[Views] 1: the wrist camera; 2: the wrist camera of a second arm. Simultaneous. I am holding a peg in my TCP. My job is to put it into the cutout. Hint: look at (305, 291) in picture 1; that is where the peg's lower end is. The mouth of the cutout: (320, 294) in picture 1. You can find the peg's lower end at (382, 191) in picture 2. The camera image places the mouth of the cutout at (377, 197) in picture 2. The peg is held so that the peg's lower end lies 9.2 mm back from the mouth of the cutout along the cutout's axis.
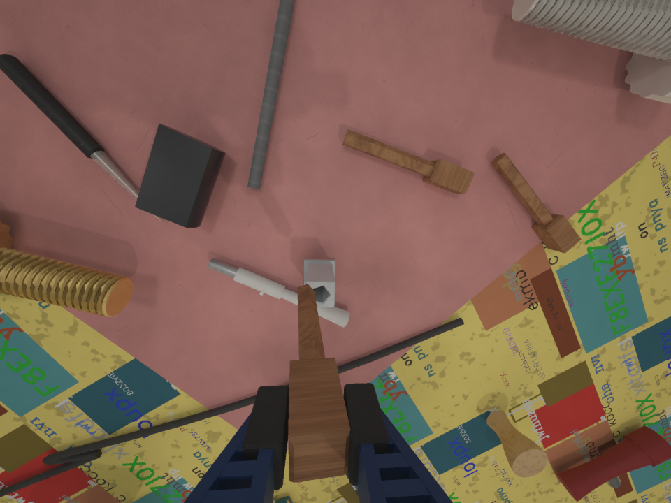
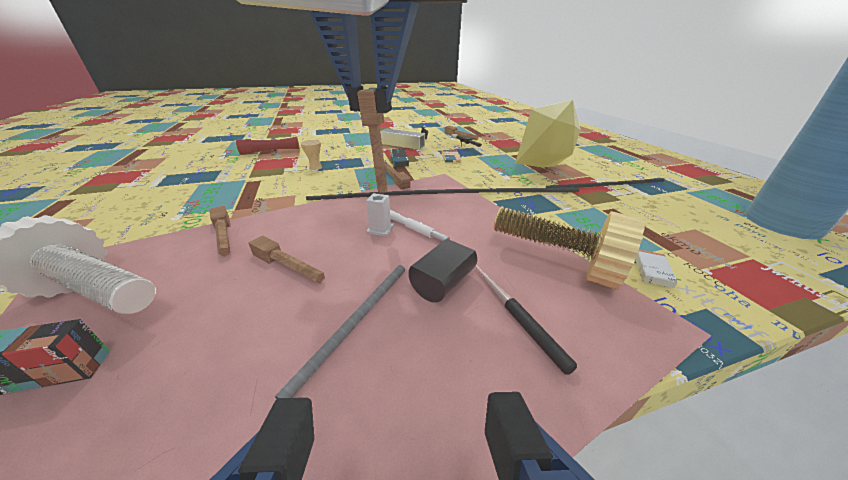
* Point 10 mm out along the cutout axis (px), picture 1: (320, 304)
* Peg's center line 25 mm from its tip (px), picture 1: (307, 324)
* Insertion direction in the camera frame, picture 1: [-0.07, -0.25, 0.97]
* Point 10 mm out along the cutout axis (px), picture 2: (376, 186)
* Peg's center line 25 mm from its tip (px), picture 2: (378, 158)
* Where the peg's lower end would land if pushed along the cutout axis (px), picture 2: (383, 201)
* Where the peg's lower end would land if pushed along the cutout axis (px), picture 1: (305, 283)
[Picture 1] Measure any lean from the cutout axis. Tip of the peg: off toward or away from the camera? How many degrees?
Toward, 3.0°
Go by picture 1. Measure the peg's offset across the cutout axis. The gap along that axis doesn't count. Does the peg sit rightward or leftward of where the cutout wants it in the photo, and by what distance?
Leftward, 7 mm
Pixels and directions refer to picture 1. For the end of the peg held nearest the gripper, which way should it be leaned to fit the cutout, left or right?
left
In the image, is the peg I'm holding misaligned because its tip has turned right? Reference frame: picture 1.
No
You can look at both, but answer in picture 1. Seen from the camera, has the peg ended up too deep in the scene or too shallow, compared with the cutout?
Too shallow
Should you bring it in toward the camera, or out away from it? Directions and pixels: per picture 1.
Out away from it
